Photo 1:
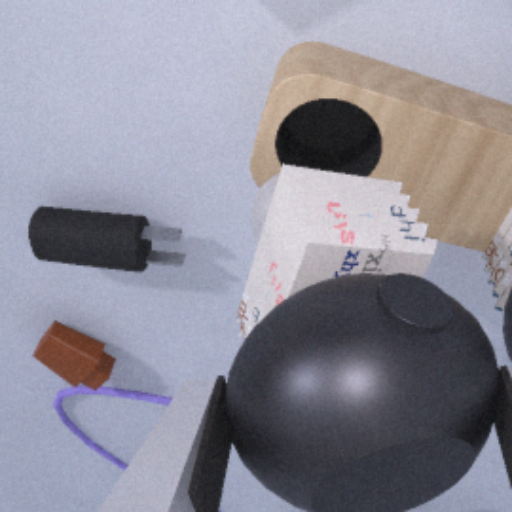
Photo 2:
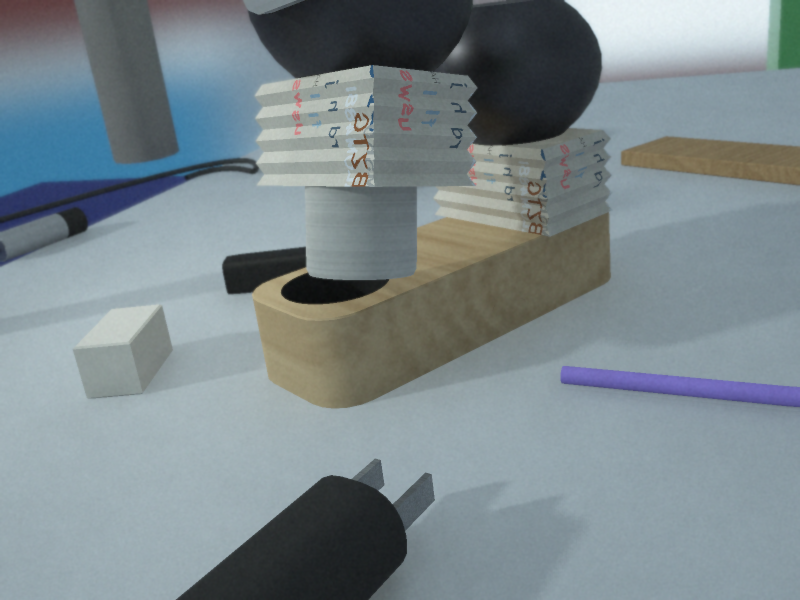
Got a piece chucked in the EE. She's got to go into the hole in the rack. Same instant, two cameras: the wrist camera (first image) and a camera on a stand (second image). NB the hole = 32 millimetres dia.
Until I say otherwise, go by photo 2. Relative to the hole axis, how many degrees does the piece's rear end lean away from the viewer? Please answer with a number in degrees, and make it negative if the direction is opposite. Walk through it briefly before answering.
If it were straight, the piece would be seen about 71° from end-on
It's seen about 83° from end-on
Its rear end leans 83 - 71 = 12° away from the viewer, so its leading end points toward the viewer
So: 12
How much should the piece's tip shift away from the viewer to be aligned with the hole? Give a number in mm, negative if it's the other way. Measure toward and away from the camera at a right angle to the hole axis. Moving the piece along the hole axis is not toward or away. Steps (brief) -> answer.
Photo 2: leading end at (361,273), hole at (335,283)
Photo 1: leading end at (297,207), hole at (328,146)
Let g be the gap along the axis, d the offset away from photo 2's camera, and s the offset to the right in photo 2
s ≈ 7.7 mm
In photo 2 it looks 1.5 mm out along the axis: 0.94 g + 0.33 d - 0.01 s = 1.5
In photo 1 it looks -8.6 mm across the axis (right is positive): 0.77 d + 0.64 s = -8.6
Solving: g = 7.8 mm, d = -17.6 mm
So: 17.6
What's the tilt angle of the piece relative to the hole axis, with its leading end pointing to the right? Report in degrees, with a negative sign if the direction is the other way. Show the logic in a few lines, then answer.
Leading end at (361,273)
50 mm back along its center line: (360,81)
If it were straight, that would be at (334,83)
The difference has a component of 27.3 px to the right
At about 3.96 px/mm, that's 27.3 / 3.96 = 6.9 mm
Its rear end leans asin(6.9 / 50) = 8° that way, so its leading end points to the left
So: -8
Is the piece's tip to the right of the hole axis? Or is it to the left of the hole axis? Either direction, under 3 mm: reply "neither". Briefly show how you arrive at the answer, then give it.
Leading end at (361,273), hole at (335,283)
Gap along the axis ≈ 7.8 mm
Pushed straight in, it lands at (365,300)
Its miss has a component of 27.4 px to the right
Scale that way ≈ 3.56 px/mm
Offset = 27.4 / 3.56 = 7.7 mm
So: right
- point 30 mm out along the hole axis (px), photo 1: (326,207)
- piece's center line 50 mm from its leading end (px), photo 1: (338,328)
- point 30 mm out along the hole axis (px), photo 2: (319,182)
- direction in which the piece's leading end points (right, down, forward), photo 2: [0.00, 0.99, 0.15]
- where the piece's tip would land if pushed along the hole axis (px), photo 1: (299,192)
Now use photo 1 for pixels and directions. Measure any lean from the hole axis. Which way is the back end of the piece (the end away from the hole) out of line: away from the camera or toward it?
Toward it
